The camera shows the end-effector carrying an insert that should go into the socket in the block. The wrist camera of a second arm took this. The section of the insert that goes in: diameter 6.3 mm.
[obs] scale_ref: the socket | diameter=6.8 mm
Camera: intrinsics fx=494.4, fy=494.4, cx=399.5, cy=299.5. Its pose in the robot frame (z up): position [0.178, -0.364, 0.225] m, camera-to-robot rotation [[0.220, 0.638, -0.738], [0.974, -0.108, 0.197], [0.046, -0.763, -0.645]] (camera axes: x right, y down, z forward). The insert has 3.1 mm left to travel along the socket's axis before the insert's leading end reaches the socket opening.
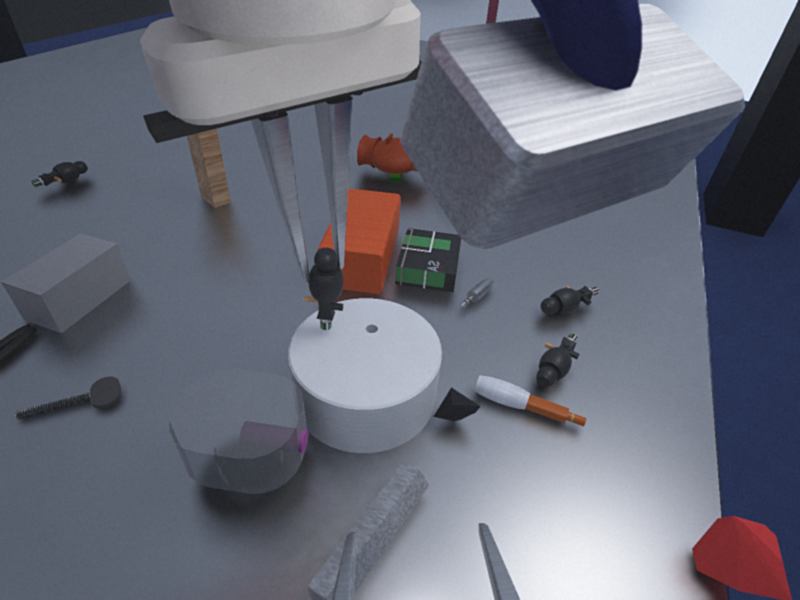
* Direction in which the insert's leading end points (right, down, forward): [-0.09, 0.81, 0.58]
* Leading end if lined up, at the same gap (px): (371, 324)
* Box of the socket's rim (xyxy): [365, 324, 378, 333]
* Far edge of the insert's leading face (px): (326, 323)
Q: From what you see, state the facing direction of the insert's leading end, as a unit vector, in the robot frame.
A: [0.07, -0.06, -1.00]
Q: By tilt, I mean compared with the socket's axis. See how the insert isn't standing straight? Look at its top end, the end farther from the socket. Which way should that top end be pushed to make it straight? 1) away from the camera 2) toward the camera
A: 2
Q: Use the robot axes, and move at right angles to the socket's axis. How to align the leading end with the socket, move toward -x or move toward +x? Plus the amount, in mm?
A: +x, 3 mm
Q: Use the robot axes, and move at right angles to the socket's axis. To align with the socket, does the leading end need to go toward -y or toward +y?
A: +y
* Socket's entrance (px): (371, 328)
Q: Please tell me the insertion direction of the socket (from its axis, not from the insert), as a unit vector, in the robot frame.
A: [0.00, 0.00, -1.00]
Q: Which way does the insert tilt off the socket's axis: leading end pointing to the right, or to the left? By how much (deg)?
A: Left, 3 deg
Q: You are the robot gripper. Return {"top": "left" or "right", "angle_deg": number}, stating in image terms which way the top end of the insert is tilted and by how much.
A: {"top": "right", "angle_deg": 3}
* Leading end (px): (325, 326)
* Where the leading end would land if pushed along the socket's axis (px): (326, 330)
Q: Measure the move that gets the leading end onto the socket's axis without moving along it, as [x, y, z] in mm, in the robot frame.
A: [2.7, 24.6, 0.0]
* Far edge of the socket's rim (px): (371, 324)
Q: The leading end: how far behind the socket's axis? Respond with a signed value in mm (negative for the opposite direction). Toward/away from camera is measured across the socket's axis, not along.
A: 0
